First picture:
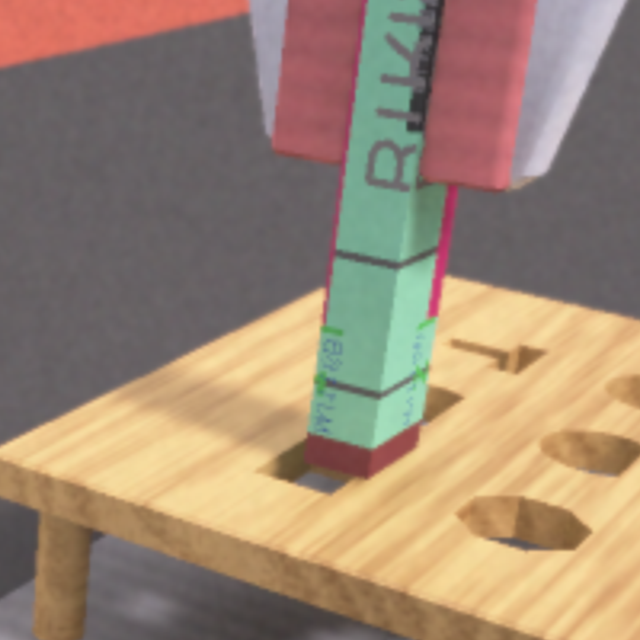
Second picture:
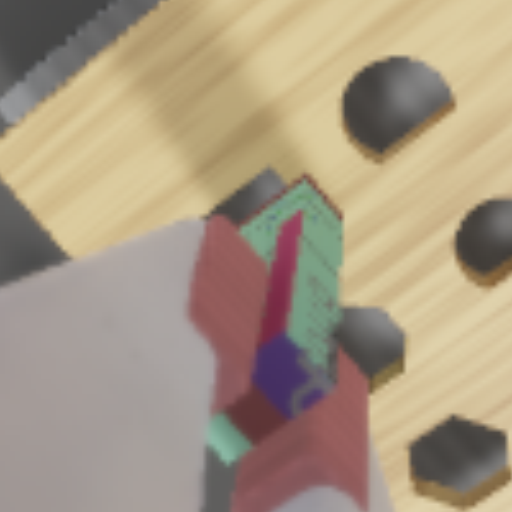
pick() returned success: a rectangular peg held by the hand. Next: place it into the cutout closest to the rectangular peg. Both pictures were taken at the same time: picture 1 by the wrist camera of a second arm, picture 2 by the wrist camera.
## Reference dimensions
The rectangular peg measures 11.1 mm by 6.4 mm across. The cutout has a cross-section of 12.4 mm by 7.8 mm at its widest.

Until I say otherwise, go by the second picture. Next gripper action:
Swing the rectangular peg's back end 2.1° to the far side, pivoting on its tip. Move the rectangular peg 0.39 cm left and 0.12 cm to the far side. Then guide it straight in.
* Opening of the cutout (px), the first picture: (322, 462)
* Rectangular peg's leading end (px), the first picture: (361, 454)
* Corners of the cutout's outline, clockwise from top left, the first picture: (252, 471), (314, 432), (389, 454), (330, 495)
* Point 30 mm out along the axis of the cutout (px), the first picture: (368, 134)
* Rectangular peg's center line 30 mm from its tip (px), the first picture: (408, 126)
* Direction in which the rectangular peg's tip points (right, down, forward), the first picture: [-0.06, 0.91, 0.41]
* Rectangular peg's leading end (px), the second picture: (285, 224)
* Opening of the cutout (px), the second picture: (248, 225)
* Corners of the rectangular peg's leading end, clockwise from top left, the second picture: (227, 231), (306, 171), (343, 215), (265, 275)
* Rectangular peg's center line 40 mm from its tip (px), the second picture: (257, 384)
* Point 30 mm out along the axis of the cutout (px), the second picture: (217, 346)
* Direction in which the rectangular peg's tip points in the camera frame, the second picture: [0.02, -0.22, 0.97]
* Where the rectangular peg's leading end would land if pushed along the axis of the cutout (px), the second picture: (285, 222)
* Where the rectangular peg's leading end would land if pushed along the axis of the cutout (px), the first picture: (360, 458)

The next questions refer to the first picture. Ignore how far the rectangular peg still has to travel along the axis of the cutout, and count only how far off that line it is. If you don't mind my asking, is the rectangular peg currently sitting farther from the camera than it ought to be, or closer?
farther

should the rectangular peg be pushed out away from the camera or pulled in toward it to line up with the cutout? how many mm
pulled in toward the camera, 2.2 mm

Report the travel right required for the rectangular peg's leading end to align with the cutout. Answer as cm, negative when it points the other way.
-0.34

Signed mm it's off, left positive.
-3.4 mm
